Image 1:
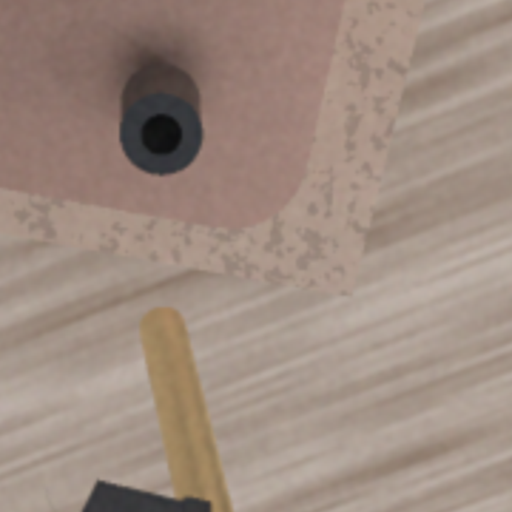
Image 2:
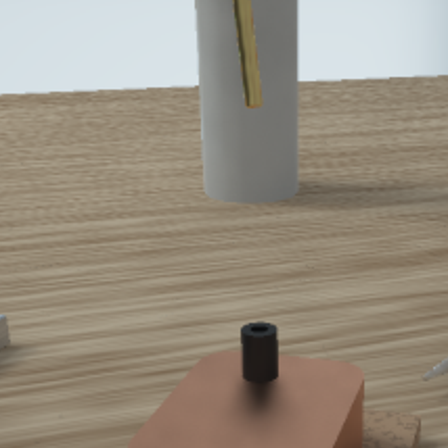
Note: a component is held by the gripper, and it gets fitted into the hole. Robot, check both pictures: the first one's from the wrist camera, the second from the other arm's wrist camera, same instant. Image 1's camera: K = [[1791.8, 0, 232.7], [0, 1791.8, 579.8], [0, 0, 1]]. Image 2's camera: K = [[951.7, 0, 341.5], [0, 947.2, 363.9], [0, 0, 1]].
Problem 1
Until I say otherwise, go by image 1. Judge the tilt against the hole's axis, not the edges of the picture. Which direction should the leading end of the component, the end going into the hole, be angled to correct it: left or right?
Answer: right

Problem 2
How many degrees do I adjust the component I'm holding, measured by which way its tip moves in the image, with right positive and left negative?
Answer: 6°

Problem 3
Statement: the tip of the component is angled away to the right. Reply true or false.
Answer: false

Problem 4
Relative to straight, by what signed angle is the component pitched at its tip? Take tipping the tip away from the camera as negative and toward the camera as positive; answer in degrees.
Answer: +8°

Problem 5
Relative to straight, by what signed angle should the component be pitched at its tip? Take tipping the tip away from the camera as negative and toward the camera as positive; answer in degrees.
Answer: -8°
